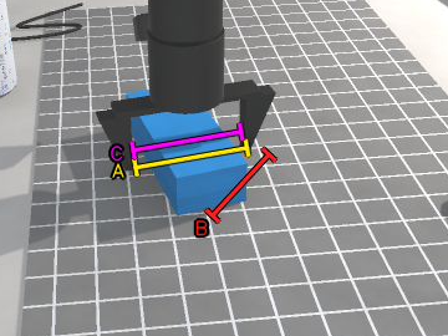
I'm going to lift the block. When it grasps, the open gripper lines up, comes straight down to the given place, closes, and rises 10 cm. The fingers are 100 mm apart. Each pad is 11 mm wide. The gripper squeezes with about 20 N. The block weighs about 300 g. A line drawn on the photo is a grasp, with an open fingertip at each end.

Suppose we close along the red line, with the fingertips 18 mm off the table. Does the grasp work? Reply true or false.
false
